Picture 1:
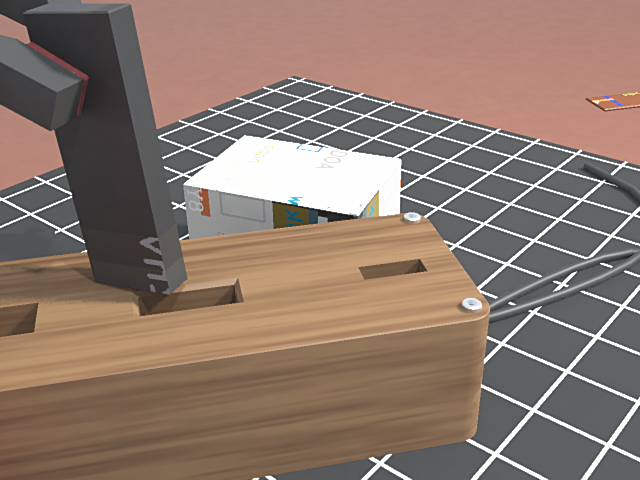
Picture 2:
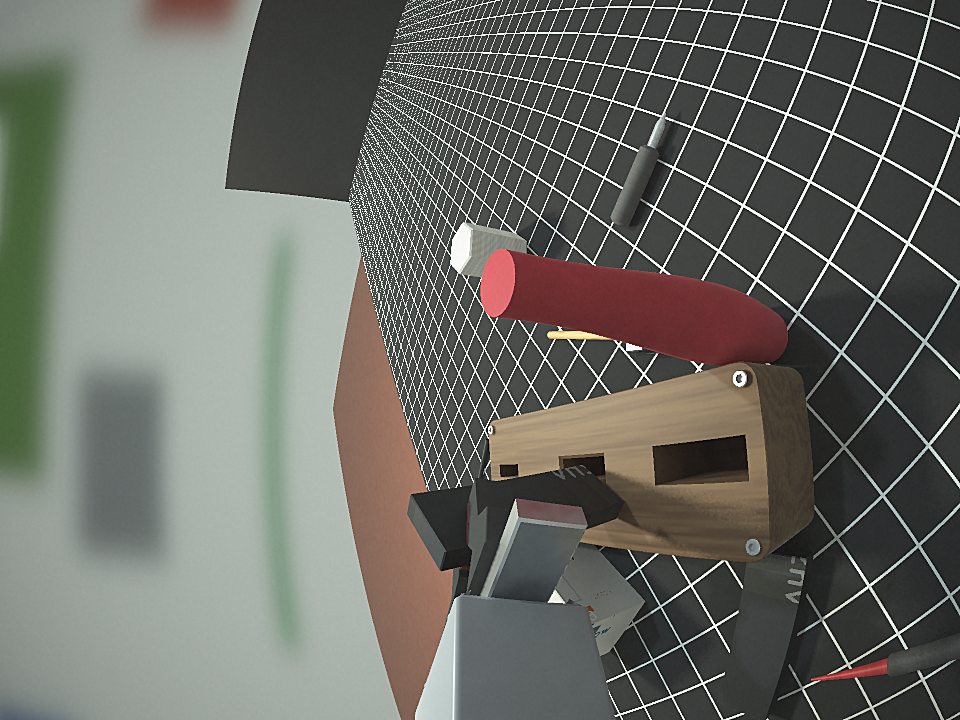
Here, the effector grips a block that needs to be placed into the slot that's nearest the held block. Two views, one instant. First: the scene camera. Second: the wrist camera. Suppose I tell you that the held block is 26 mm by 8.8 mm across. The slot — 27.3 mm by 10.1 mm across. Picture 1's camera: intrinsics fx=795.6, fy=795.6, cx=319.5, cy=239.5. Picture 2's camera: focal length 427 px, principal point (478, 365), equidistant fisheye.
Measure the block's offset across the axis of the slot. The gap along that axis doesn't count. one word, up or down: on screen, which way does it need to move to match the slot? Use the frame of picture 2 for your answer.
up
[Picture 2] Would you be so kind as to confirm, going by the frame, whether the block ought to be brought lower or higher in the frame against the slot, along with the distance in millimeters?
Higher, 10.2 mm
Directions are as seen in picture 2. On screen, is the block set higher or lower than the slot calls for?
lower
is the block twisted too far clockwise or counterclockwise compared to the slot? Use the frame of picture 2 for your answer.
clockwise
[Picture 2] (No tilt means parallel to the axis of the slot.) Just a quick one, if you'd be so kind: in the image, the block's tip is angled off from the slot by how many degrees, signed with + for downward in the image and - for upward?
-4°
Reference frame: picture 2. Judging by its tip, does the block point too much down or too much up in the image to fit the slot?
up
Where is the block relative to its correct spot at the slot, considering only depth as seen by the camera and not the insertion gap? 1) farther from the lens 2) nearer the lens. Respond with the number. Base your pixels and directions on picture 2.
2
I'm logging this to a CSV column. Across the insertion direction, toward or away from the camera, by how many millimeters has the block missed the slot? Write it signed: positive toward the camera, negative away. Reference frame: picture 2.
11.4
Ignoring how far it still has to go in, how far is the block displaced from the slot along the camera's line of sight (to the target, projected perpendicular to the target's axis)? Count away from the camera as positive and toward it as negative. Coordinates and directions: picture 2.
-11.4 mm
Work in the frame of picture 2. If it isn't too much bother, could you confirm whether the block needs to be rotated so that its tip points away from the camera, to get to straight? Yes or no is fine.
No
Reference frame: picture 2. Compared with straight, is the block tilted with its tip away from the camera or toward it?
It's tilted with its tip away from the camera.
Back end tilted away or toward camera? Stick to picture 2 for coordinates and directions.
toward
